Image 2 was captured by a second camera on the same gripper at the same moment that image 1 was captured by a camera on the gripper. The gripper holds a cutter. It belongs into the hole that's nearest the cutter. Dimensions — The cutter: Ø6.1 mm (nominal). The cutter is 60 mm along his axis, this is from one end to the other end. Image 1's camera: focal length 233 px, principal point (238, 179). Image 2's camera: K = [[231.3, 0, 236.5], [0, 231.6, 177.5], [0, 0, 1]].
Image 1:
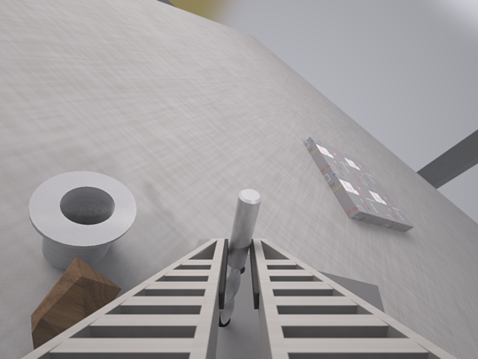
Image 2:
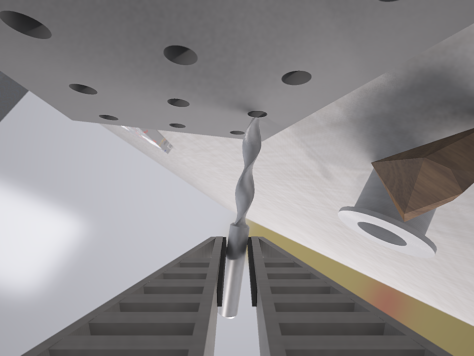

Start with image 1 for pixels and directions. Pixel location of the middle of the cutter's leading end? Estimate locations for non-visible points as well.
(224, 316)
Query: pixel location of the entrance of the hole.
(222, 318)
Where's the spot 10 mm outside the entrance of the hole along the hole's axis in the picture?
(222, 304)
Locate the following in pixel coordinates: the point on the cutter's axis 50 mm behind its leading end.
(244, 222)
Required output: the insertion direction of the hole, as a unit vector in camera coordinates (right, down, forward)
[-0.05, 0.85, 0.53]
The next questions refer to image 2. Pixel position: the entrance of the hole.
(257, 114)
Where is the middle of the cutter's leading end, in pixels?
(255, 120)
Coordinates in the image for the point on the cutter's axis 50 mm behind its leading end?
(231, 280)
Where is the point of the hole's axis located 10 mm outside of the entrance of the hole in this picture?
(256, 145)
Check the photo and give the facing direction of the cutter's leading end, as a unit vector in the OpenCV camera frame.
[0.15, -0.99, 0.08]
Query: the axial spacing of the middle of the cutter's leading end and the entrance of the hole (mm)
2.2 mm
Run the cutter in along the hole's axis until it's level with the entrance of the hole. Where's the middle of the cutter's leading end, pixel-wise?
(255, 114)
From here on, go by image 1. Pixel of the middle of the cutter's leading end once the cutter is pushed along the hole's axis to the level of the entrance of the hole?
(224, 319)
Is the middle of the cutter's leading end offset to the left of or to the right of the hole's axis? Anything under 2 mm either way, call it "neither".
neither
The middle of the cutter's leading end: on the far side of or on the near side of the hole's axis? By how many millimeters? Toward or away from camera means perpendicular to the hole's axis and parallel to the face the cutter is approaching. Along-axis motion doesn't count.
near side, 0.1 mm
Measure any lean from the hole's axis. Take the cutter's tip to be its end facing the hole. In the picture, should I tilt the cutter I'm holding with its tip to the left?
No
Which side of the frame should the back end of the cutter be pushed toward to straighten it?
Left
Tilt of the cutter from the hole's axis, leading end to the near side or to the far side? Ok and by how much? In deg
far side, 1°
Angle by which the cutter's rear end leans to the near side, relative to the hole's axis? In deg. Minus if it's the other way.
+1
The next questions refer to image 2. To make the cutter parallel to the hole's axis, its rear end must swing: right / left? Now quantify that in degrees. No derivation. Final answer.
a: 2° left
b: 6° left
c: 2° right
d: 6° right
d
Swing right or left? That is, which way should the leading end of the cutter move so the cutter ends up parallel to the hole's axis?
left
